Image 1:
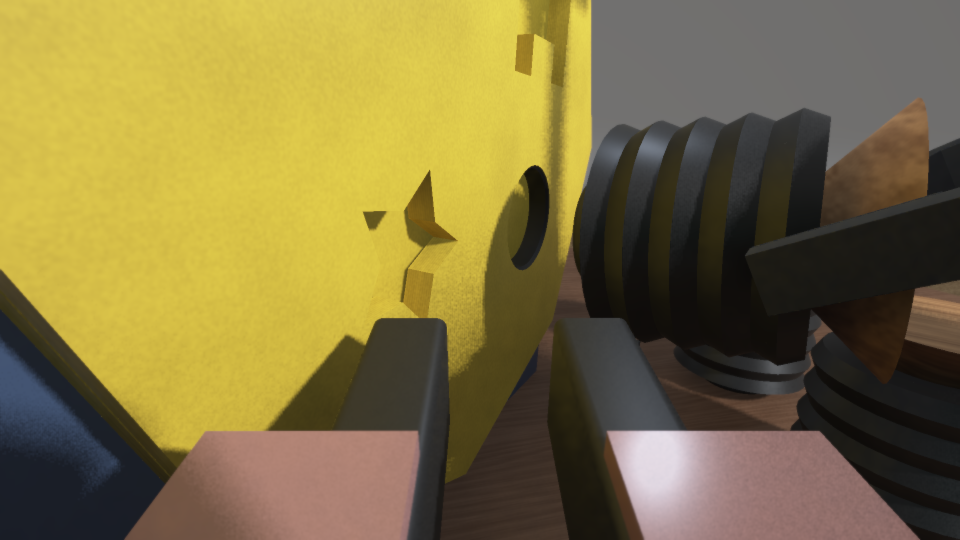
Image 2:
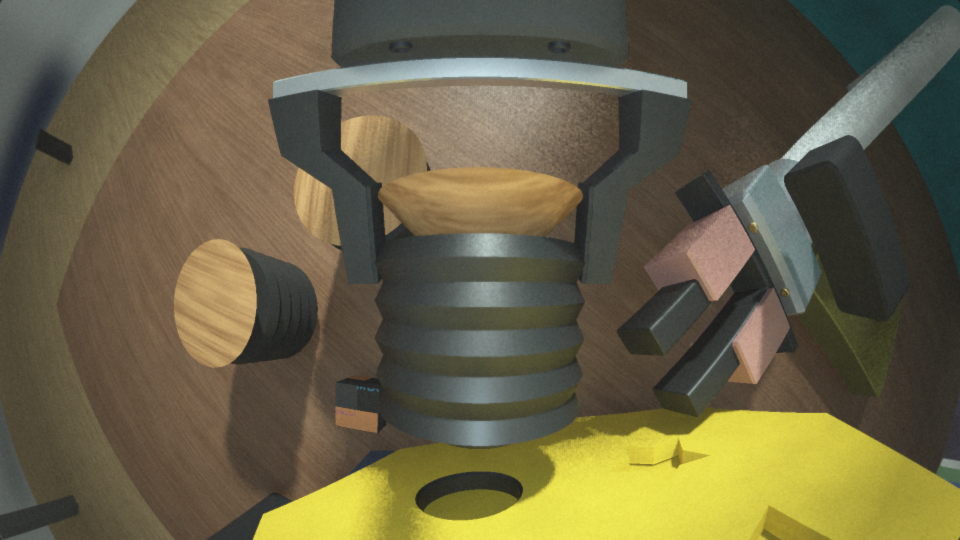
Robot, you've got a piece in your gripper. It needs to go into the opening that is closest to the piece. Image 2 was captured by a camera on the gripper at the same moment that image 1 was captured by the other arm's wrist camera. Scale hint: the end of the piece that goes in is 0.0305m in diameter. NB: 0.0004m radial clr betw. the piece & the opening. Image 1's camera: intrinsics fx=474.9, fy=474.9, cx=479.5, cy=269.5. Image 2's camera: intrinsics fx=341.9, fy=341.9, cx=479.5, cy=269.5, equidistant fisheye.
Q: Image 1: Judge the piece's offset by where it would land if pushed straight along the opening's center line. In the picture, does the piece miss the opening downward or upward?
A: It misses downward in the picture.
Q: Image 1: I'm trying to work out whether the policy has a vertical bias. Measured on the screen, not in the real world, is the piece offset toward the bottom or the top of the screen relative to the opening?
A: Bottom
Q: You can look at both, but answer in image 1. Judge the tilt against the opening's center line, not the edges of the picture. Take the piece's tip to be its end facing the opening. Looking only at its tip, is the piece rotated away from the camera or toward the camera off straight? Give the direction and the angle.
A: Away from the camera, 8°
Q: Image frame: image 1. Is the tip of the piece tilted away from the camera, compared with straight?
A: Yes
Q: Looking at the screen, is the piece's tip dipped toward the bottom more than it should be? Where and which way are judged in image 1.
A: Yes
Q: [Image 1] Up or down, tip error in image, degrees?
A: Down 5°
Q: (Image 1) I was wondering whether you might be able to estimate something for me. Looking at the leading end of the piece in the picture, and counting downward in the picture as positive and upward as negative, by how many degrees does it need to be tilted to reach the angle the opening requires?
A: -5°
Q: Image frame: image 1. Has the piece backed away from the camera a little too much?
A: No
